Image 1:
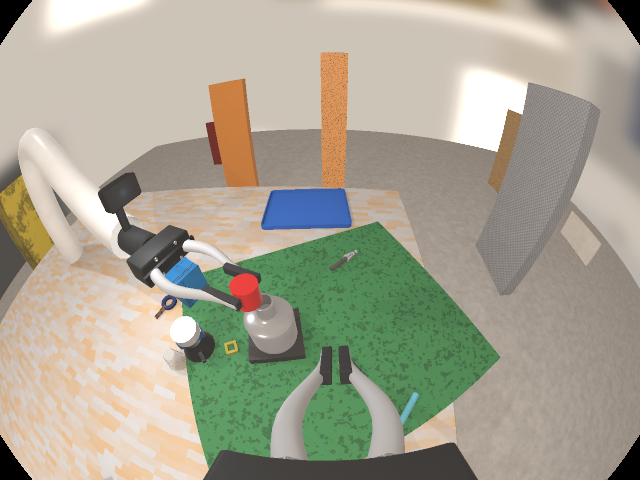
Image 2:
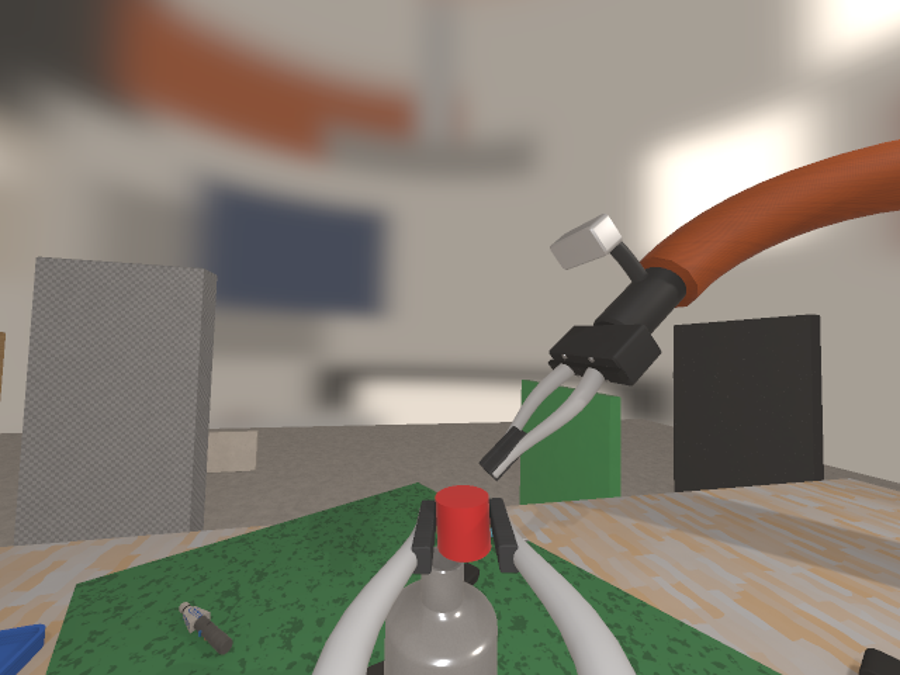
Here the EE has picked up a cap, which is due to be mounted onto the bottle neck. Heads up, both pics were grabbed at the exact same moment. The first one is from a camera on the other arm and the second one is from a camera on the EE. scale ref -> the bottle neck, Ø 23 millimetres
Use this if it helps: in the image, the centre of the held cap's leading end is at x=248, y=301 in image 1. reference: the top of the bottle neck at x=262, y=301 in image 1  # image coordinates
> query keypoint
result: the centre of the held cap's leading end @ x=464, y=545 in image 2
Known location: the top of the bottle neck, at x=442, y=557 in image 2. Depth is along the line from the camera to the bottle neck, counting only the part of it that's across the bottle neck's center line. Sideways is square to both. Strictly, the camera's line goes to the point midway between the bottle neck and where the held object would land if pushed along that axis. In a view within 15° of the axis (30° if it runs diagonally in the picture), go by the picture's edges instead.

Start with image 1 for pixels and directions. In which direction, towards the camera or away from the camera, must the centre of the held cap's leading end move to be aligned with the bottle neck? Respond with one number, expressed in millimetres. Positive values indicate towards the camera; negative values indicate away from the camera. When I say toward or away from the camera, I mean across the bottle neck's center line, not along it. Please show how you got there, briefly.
Image 1: leading end at x=248, y=301, bottle neck at x=262, y=301
Image 2: leading end at x=464, y=545, bottle neck at x=442, y=557
Let g be the gap along the axis, d the offset away from image 1's camera, and s the offset to the right in image 1
s ≈ -13.3 mm
In image 1 it looks 4.8 mm out along the axis: 0.59 g + 0.8 d + 0.04 s = 4.8
In image 2 it looks 5.7 mm out along the axis: 0.85 g - 0.38 d + 0.36 s = 5.7
Solving: g = 11.5 mm, d = -1.8 mm
Answer: -1.8

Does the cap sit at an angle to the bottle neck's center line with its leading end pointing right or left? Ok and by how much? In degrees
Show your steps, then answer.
Leading end at x=248, y=301
20 mm back along its center line: x=244, y=287
If it were straight, that would be at x=243, y=289
The difference has a component of 1.1 px right
At about 1.04 px/mm, that's 1.1 / 1.04 = 1.1 mm
Its upper end leans asin(1.1 / 20) = 3° that way, so its leading end points left
Answer: left, 3°

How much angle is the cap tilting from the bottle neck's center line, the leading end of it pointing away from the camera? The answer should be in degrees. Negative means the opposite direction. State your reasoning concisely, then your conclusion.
If it were straight, the cap would be seen about 38° from end-on
It's seen about 41° from end-on
Its upper end leans 41 - 38 = 3° away from the camera, so its leading end points towards the camera
Answer: -3
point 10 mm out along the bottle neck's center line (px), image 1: x=260, y=296
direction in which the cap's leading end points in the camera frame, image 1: [-0.01, 0.80, 0.60]
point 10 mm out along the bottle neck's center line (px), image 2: x=443, y=539
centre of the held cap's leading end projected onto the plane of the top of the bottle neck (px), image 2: x=463, y=568
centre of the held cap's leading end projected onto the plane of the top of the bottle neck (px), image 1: x=251, y=307
